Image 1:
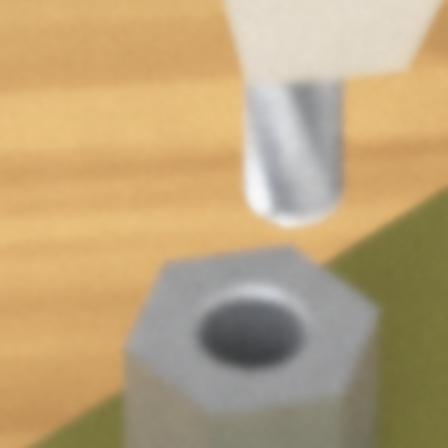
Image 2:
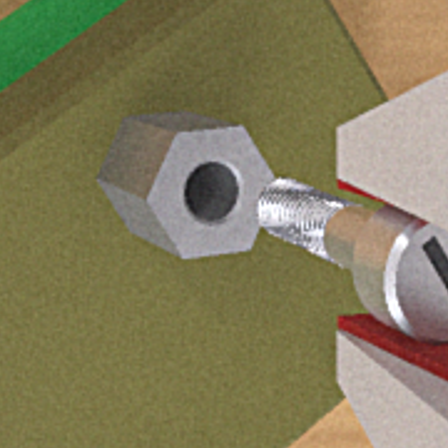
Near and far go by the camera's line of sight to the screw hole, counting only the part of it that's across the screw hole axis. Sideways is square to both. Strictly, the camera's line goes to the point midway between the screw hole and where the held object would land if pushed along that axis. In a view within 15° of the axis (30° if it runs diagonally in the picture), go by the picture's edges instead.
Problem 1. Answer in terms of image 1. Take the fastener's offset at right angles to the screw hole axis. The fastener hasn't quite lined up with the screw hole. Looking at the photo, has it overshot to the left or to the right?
It has overshot to the right.
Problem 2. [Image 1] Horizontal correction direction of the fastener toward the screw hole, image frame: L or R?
L
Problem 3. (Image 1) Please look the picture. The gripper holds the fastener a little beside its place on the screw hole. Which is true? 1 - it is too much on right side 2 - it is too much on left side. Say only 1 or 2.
1
